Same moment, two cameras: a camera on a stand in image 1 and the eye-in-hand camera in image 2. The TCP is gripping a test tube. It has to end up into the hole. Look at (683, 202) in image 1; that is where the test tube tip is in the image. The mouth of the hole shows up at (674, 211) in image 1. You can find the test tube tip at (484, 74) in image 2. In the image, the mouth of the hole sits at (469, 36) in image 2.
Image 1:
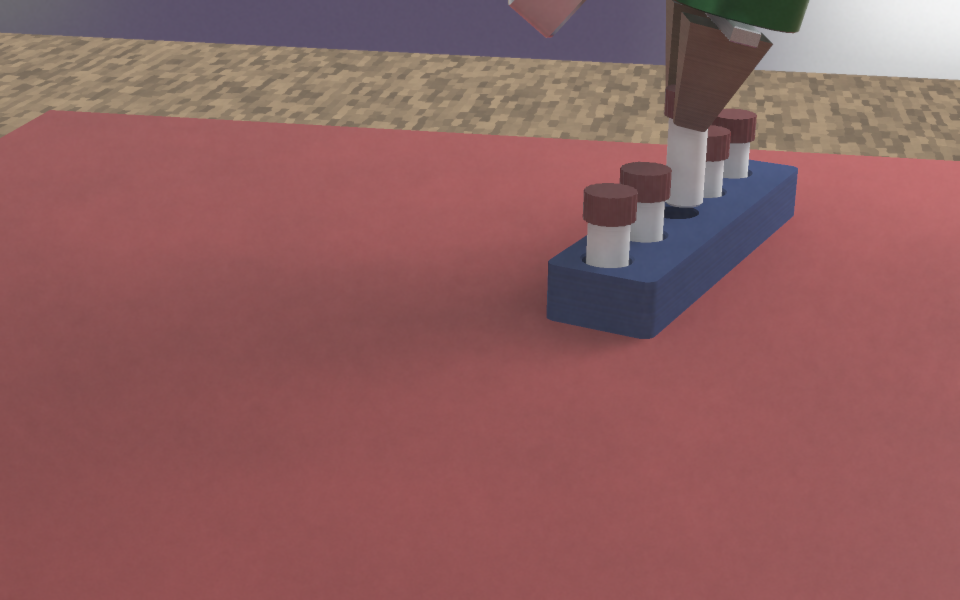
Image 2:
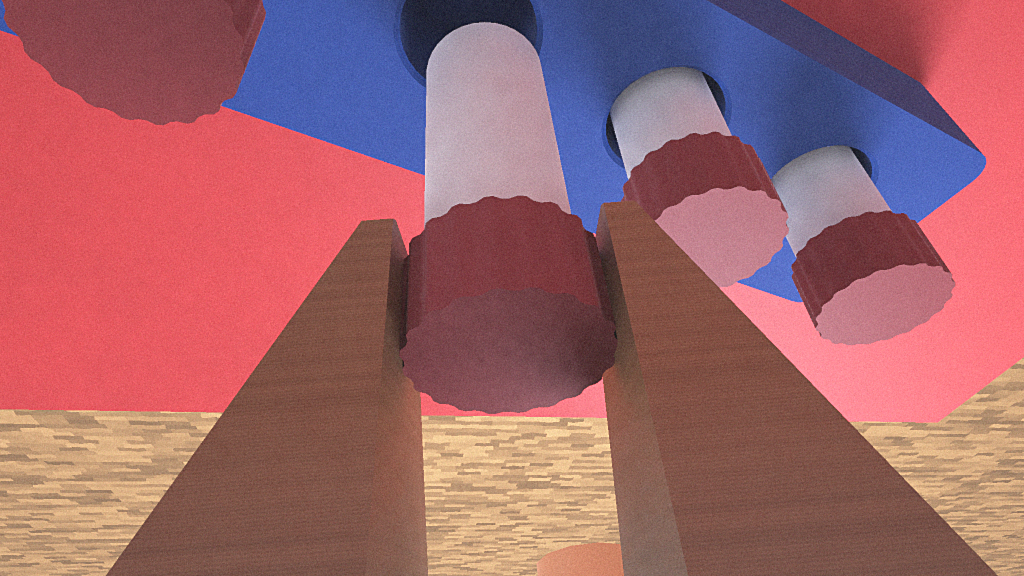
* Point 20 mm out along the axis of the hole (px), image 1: (676, 166)
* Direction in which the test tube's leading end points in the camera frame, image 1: [-0.01, 0.94, 0.34]
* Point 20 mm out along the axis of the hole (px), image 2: (472, 117)
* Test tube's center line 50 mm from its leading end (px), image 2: (510, 358)
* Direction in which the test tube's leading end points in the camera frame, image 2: [-0.08, -0.76, 0.65]
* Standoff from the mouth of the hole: 3.5 mm
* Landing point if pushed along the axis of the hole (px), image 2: (483, 61)
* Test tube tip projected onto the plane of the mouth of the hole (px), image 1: (682, 210)

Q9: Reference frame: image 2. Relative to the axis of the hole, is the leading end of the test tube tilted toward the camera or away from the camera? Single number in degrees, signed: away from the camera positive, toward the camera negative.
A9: +0.1

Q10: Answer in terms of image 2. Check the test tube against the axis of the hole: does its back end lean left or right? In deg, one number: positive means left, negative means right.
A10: -0.8

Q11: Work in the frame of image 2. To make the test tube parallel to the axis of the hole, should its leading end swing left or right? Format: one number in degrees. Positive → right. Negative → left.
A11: +0.8

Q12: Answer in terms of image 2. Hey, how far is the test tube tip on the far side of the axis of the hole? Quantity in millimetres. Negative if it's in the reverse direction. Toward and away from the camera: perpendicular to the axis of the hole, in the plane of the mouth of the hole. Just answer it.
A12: +4.0

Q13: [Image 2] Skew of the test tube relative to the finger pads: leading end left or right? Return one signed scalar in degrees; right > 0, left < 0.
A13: -0.8

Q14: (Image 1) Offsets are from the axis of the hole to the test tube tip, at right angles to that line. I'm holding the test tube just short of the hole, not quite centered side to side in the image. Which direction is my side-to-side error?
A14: Rightward.

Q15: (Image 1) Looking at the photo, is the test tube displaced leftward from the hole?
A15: No
